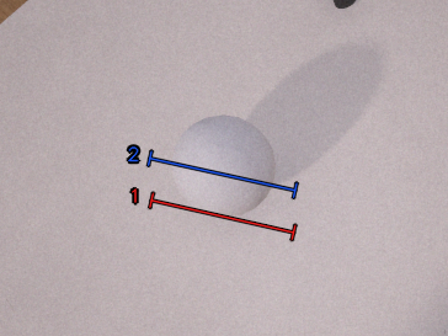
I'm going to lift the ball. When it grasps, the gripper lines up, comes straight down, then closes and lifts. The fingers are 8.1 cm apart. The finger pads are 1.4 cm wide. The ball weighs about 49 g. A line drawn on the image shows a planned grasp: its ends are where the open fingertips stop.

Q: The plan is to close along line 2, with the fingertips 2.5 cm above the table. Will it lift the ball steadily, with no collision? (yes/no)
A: yes
